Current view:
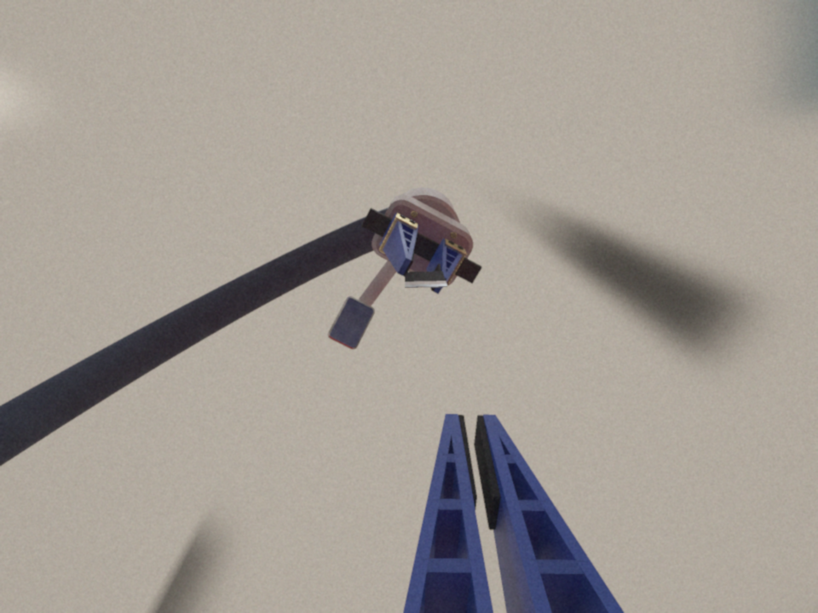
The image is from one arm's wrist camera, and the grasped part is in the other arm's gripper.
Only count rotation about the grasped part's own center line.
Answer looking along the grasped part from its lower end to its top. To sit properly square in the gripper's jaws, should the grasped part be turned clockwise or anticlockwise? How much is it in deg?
29° clockwise
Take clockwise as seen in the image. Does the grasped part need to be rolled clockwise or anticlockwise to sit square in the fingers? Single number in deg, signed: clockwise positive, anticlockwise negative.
29
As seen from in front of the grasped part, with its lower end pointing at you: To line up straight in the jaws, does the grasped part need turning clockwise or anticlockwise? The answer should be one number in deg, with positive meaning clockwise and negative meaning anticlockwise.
29
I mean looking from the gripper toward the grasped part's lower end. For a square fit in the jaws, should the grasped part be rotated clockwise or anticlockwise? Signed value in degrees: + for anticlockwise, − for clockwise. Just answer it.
29
